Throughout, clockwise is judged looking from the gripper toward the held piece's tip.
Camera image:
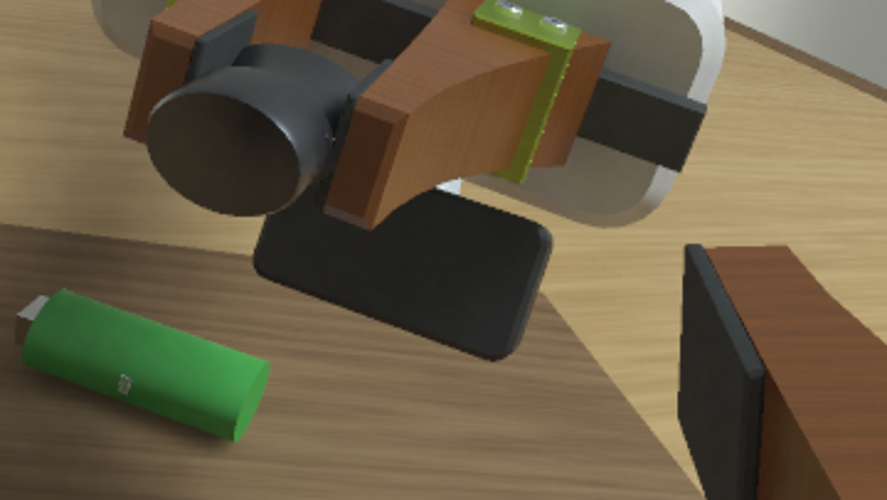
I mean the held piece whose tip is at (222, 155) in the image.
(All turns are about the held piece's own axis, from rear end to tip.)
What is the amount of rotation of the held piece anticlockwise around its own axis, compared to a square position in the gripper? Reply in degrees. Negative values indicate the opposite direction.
0
